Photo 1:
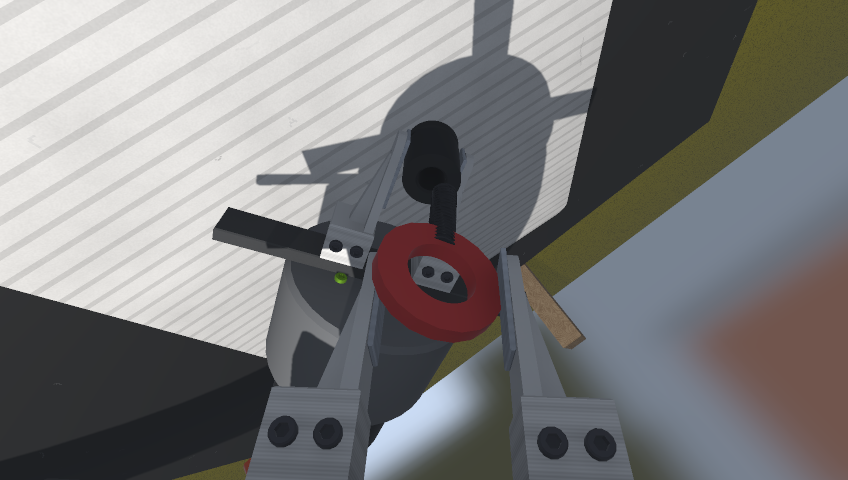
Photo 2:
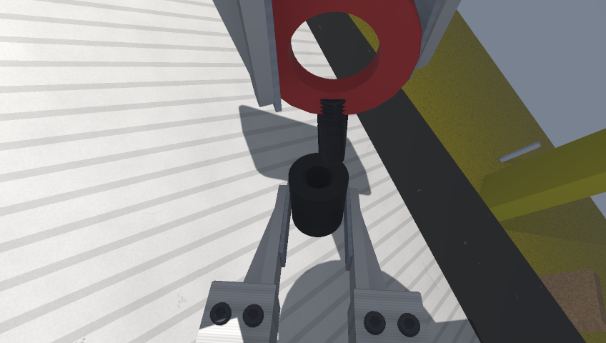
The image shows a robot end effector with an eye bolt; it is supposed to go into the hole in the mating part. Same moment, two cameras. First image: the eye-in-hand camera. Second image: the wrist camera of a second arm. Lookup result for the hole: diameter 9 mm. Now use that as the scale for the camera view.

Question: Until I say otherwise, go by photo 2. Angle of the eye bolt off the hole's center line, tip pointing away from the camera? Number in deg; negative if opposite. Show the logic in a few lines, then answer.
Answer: If it were straight, the eye bolt would be seen about 41° from end-on
It's seen about 38° from end-on
Its rear end leans 41 - 38 = 3° toward the camera, so its tip points away from the camera
So: 3
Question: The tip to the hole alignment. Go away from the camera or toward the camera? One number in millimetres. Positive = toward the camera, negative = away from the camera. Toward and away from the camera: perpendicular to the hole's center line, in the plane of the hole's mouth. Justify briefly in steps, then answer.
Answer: Photo 2: tip at [331, 157], hole at [318, 175]
Photo 1: tip at [444, 192], hole at [431, 180]
Let g be the gap along the axis, d the offset away from photo 2's camera, and s the offset to the right in photo 2
s ≈ 3.7 mm
In photo 2 it looks 5.7 mm out along the axis: 0.6 g + 0.8 d - 0.03 s = 5.7
In photo 1 it looks 3.8 mm out along the axis: 0.54 g - 0.78 d + 0.31 s = 3.8
Solving: g = 7.4 mm, d = 1.7 mm
So: 1.7
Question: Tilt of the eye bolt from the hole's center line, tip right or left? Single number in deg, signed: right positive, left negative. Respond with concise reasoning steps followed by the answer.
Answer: Tip at [331, 157]
30 mm back along its center line: [333, 74]
If it were straight, that would be at [338, 70]
The difference has a component of 4.9 px left
At about 4.5 px/mm, that's 4.9 / 4.5 = 1.1 mm
Its rear end leans asin(1.1 / 30) = 2° that way, so its tip points right
So: 2
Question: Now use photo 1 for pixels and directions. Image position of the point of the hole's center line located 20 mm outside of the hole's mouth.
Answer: [430, 217]
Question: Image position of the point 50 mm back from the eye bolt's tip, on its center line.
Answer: [435, 323]
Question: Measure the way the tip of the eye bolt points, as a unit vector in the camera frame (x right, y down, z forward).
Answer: [0.07, -0.66, 0.74]
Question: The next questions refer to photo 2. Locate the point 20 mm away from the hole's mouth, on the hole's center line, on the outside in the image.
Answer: [319, 130]
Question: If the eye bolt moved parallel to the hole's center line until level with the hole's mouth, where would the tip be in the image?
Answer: [330, 172]
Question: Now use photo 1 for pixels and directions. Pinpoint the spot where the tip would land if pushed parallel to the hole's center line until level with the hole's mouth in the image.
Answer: [444, 179]
